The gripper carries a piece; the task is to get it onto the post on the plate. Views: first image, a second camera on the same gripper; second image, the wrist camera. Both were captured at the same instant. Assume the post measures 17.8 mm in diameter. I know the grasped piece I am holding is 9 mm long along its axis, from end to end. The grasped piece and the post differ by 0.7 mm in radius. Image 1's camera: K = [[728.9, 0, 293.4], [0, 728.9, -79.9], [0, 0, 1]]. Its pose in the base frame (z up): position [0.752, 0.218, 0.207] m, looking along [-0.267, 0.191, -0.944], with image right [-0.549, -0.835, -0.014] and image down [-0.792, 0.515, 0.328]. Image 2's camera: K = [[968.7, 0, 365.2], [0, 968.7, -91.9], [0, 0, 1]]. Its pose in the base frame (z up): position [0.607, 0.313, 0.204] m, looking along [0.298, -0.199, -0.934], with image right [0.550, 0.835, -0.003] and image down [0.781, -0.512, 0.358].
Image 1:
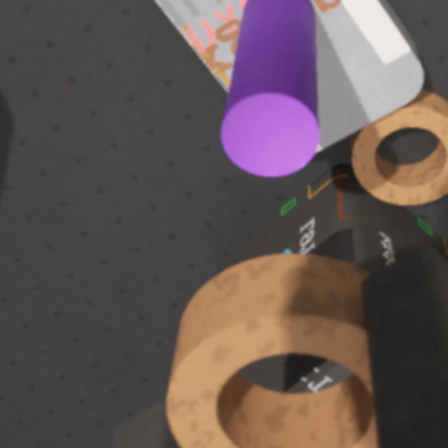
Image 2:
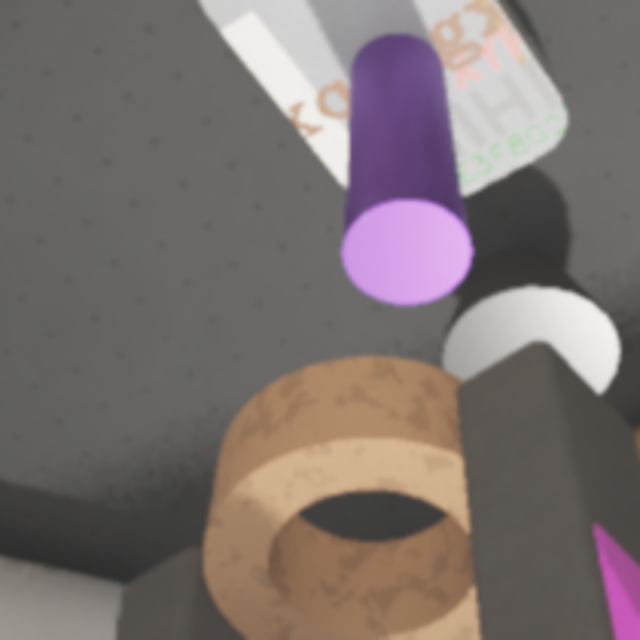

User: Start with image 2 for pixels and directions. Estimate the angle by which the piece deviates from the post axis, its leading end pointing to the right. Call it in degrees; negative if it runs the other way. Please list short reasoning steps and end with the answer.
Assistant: Leading end at (372, 474)
10 mm back along its center line: (372, 572)
If it were straight, that would be at (373, 573)
The difference has a component of 0.5 px to the left
At about 10.93 px/mm, that's 0.5 / 10.93 = 0.0 mm
Its tail end leans asin(0.0 / 10) = 0° that way
=> 0
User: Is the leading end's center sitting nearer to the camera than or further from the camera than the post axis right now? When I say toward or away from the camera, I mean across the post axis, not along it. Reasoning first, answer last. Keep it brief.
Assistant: Image 2: leading end at (372, 474), post at (406, 253)
Image 1: leading end at (295, 342), post at (270, 135)
Let g be the gap along the axis, d the offset away from image 2's camera, and s the offset to the right in image 2
s ≈ -4.8 mm
In image 2 it looks 20.9 mm out along the axis: 0.65 g + 0.76 d + 0.02 s = 20.9
In image 1 it looks 26.3 mm out along the axis: 0.58 g - 0.81 d + 0.08 s = 26.3
Solving: g = 38.5 mm, d = -5.3 mm
=> Nearer
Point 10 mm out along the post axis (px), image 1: (267, 171)
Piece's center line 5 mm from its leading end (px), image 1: (294, 377)
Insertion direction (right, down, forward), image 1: [0.01, -0.33, 0.94]
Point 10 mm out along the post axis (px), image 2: (409, 306)
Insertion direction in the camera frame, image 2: [0.00, -0.36, 0.93]
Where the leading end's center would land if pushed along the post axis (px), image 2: (371, 223)
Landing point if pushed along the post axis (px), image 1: (297, 159)
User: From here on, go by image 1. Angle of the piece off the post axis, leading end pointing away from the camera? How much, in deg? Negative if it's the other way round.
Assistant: -1
